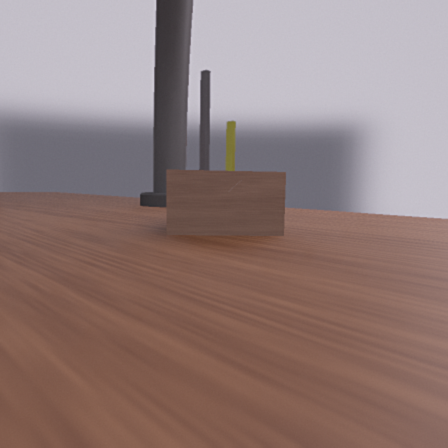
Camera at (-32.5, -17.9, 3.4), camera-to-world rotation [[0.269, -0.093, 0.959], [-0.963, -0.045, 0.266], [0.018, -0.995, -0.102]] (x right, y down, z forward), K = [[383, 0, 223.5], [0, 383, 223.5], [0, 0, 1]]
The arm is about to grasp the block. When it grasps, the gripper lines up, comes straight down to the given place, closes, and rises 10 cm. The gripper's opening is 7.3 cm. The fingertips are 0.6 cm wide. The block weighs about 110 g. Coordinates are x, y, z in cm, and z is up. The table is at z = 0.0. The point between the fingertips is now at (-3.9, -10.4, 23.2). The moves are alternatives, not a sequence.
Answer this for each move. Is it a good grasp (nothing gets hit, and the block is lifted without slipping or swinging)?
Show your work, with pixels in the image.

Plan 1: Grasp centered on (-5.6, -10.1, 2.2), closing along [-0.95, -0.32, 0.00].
Open fingertips: (217, 198) and (221, 203)
Their height above the table: 2.2 cm
Way in: clear.
The fingers overlap it by 2.1 cm from their tips.
Width at the pads: 5.1 cm
Once gripped, the pads press on it head-on.
Weight: about 110 g
Center of mass: (223, 201), 0.3 cm horizontally from the middle of where it's gripped
The pads can hold that.
Answer: Yes.

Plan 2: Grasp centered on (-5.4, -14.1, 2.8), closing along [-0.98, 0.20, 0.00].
Open fingertips: (256, 194) and (291, 192)
Their height above the table: 2.8 cm
Way in: clear.
The fingers overlap it by 1.5 cm from their tips.
They meet a corner or a slope.
That's too steep for friction to hold.
Answer: No.

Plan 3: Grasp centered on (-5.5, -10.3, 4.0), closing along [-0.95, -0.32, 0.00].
Open fingertips: (221, 176) and (225, 174)
Their height above the table: 4.0 cm
Way in: clear.
The fingers overlap it by 0.3 cm from their tips.
Width at the pads: 5.1 cm
Once gripped, the pads press on it head-on.
Weight: about 110 g
Center of mass: (223, 201), 0.1 cm horizontally from the middle of where it's gripped
The pads can hold that.
Answer: Yes.
